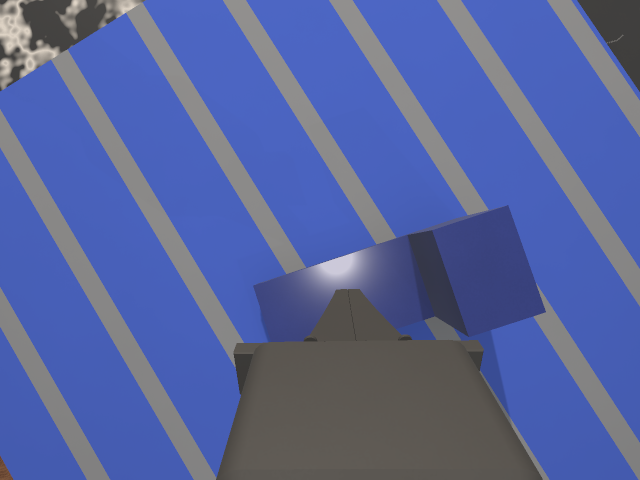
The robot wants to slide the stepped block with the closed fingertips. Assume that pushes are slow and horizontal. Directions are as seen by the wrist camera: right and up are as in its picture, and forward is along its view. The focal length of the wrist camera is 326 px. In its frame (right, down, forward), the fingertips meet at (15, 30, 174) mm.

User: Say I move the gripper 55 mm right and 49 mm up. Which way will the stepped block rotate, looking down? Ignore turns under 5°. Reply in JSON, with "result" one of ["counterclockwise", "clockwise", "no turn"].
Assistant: {"result": "clockwise"}

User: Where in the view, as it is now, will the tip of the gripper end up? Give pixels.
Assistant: (450, 204)
